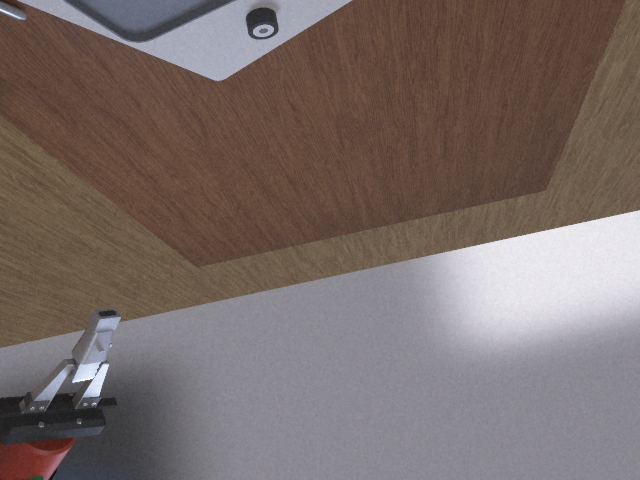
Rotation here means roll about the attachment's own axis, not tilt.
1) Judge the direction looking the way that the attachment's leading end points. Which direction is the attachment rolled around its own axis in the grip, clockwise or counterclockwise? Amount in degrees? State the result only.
clockwise, 9 deg
